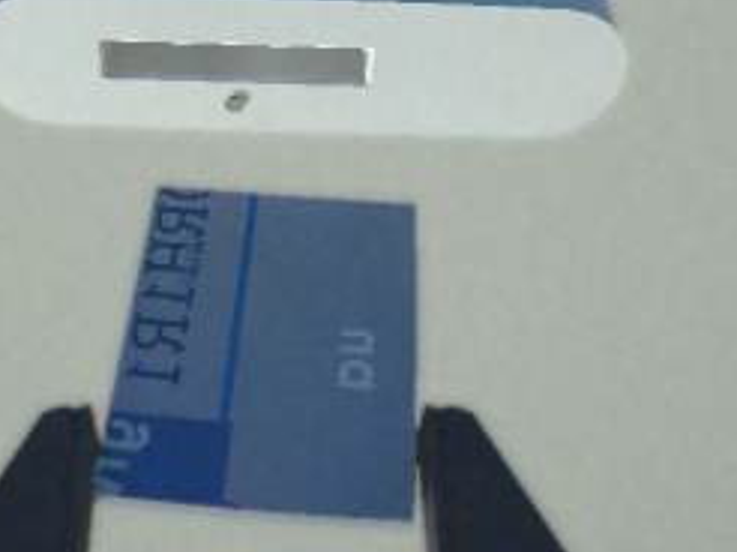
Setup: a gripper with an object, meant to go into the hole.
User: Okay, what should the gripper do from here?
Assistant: Swing the object's rear end 5.6° right, pivoting on its leading end. Turn it 2.3° clockwise, as seen from its rear end. Shift the object 4.7 mm left and 5.2 mm to the near side. Then slide it straight in.
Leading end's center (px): (286, 200)
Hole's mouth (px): (236, 63)
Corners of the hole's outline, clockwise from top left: (103, 43), (369, 51), (365, 83), (105, 75)
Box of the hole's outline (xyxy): [103, 43, 369, 83]
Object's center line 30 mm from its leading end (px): (254, 492)
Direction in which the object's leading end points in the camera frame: [0.10, -0.65, 0.76]
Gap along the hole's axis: 13.4 mm
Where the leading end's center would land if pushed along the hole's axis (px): (283, 102)
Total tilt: 5.6°
